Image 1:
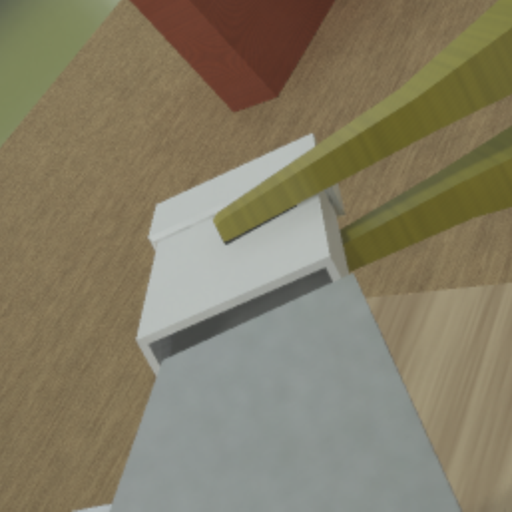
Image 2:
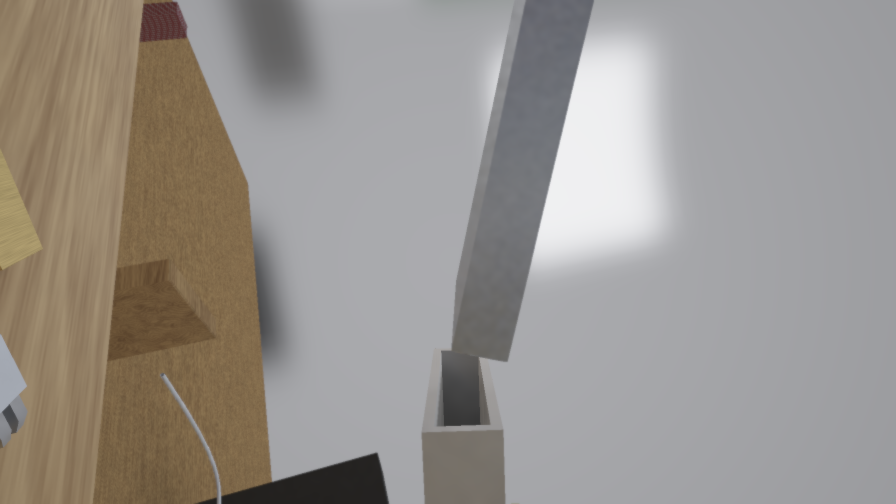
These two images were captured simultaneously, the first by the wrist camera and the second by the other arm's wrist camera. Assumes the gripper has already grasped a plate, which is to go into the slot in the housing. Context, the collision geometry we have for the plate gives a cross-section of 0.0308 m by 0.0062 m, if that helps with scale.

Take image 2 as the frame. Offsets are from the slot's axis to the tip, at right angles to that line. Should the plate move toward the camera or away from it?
away
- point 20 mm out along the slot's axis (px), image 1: [243, 397]
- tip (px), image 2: [475, 313]
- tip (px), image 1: [266, 336]
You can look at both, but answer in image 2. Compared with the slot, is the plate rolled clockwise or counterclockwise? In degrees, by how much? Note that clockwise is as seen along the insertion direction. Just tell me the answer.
0.7° clockwise
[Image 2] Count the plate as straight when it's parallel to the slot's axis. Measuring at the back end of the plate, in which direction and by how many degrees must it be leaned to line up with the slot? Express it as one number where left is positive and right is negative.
+13.5°
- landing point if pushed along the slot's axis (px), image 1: [265, 299]
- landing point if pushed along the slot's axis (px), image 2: [478, 391]
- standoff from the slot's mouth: 11.2 mm
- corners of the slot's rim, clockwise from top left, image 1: [147, 344], [325, 267], [344, 303], [167, 378]
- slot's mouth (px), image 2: [460, 379]
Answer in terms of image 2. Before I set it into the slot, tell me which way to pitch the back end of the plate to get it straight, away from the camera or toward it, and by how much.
Away from the camera by 5.7°
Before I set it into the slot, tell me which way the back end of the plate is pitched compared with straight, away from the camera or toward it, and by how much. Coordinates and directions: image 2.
Toward the camera by 5.7°
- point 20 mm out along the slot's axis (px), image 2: [455, 248]
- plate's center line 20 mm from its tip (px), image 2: [507, 170]
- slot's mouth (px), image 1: [244, 324]
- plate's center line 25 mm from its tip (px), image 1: [267, 393]
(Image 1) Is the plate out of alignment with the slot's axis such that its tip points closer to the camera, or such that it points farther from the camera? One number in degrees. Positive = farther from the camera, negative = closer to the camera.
14.7
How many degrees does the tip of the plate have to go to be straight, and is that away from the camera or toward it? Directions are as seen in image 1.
14.7°, toward the camera
